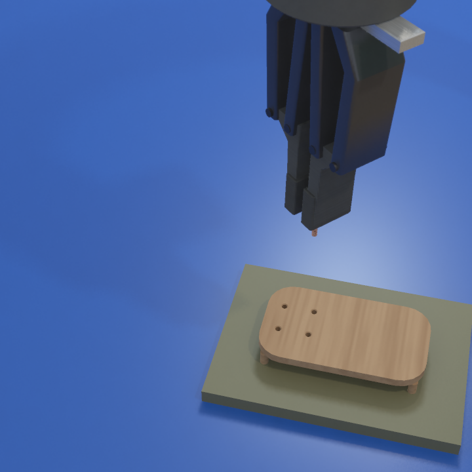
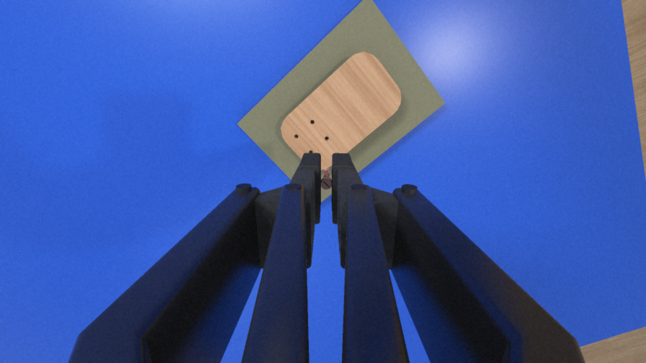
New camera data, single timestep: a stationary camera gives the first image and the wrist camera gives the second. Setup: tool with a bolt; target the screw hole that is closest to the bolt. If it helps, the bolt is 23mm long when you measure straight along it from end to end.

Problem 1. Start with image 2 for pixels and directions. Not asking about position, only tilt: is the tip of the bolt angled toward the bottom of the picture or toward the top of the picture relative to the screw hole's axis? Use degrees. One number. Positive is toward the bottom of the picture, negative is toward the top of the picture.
-1
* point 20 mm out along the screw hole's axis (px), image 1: [310, 311]
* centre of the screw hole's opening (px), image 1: [308, 334]
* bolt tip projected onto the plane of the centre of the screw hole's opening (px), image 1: [306, 336]
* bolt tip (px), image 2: [326, 169]
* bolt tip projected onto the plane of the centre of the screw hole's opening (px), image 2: [327, 140]
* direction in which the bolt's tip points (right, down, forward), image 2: [0.02, -0.34, 0.94]
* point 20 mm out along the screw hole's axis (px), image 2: [326, 143]
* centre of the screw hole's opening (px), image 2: [326, 138]
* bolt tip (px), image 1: [314, 234]
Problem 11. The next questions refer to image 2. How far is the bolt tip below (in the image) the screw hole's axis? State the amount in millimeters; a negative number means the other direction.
1.8
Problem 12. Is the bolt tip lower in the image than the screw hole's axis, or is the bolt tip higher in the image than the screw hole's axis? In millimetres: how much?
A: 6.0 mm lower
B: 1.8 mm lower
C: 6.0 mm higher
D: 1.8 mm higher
B
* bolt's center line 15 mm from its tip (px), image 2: [326, 179]
